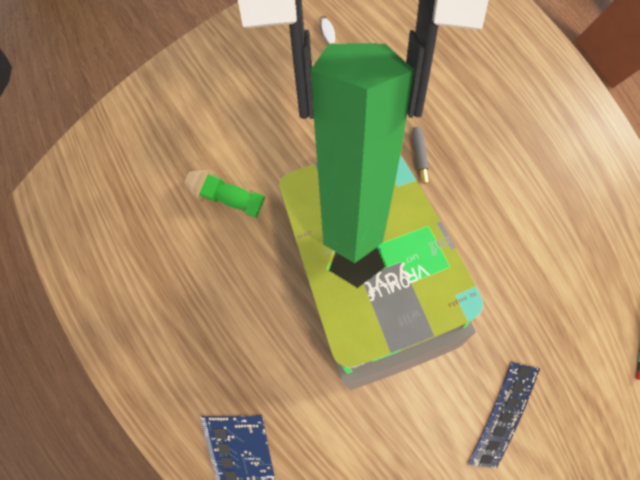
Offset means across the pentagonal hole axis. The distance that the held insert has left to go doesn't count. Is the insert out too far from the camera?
Yes
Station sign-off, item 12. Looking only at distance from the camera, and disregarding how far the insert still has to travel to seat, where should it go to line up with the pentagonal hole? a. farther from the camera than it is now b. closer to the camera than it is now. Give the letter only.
b
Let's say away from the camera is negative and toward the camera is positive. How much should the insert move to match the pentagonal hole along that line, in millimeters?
+6.3 mm
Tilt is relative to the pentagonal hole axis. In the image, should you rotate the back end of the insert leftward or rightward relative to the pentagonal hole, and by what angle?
Leftward, 7°
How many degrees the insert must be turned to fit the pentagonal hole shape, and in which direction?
2° clockwise
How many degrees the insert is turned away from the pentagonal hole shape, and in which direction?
2° counterclockwise
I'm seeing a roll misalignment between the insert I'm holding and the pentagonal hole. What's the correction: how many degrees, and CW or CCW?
2° CW
